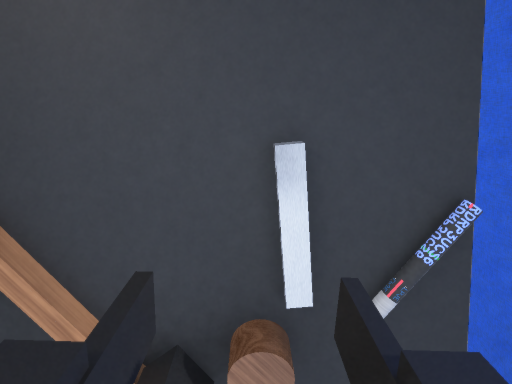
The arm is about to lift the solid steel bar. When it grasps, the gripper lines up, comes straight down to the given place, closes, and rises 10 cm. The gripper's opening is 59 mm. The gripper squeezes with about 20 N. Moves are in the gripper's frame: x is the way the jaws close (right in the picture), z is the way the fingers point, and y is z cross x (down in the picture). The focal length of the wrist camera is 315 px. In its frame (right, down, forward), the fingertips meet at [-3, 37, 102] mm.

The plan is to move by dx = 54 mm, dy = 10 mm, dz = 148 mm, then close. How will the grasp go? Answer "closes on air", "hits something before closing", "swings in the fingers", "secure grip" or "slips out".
hits something before closing

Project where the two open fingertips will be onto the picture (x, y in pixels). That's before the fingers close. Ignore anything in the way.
[280, 204] and [355, 207]

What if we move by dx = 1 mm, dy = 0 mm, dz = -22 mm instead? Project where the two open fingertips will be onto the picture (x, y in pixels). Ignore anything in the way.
[134, 351] and [364, 356]

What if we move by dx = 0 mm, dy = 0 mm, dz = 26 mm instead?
[174, 263] and [320, 268]
